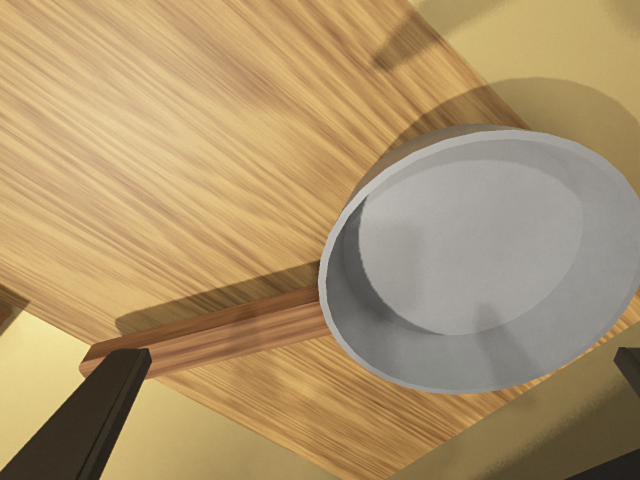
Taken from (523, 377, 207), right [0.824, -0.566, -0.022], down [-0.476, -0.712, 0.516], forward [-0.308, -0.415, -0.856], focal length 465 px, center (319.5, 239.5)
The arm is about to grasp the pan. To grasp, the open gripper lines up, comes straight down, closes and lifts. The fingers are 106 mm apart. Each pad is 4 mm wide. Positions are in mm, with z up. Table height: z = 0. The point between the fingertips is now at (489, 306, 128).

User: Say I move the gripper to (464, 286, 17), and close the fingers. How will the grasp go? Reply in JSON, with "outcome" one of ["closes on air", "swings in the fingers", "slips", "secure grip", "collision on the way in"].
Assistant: {"outcome": "swings in the fingers"}

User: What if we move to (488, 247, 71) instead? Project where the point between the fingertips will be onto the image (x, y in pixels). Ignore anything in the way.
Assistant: (442, 341)

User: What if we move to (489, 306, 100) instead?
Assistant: (370, 279)

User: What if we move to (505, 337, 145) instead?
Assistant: (373, 272)

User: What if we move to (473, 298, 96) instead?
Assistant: (339, 315)

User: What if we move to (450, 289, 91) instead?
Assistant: (295, 351)

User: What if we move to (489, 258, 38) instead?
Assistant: (418, 271)

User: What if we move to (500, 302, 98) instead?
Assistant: (410, 269)

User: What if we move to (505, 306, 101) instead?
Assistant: (421, 256)
